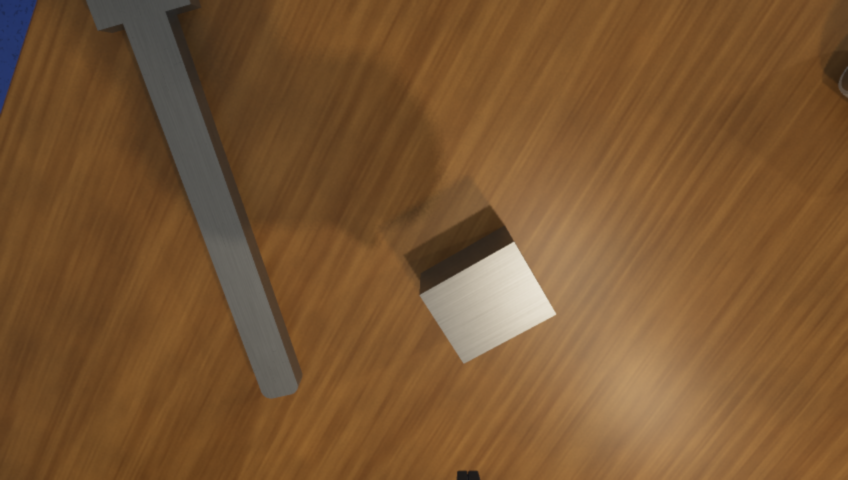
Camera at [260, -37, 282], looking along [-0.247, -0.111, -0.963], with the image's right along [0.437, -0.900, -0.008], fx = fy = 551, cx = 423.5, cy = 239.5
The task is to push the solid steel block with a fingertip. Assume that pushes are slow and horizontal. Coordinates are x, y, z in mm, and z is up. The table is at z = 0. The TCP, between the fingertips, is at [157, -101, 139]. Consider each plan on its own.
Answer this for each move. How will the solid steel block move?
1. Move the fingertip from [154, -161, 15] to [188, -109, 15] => It slides, and turns counterclockwise by about 35° (seen from above).
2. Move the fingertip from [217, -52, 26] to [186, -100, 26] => It slides along with almost no turn.
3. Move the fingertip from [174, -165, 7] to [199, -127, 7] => It slides, and turns counterclockwise by about 30° (seen from above).
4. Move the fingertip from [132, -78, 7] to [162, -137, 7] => It slides, and turns counterclockwise by about 45° (seen from above).
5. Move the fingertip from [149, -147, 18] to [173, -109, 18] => It slides, and turns clockwise by about 15° (seen from above).
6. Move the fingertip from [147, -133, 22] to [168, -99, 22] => It slides, and turns clockwise by about 40° (seen from above).
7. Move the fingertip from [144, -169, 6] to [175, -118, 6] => It slides along with almost no turn.
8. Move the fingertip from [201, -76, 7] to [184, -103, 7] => It slides along with almost no turn.
